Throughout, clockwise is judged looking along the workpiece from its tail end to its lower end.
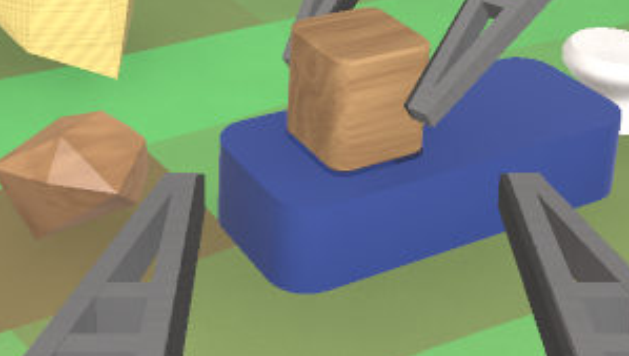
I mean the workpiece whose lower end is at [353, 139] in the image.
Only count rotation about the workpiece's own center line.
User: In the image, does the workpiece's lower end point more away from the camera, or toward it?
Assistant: Away
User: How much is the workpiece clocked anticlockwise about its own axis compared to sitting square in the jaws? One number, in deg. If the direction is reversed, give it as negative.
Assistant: -21
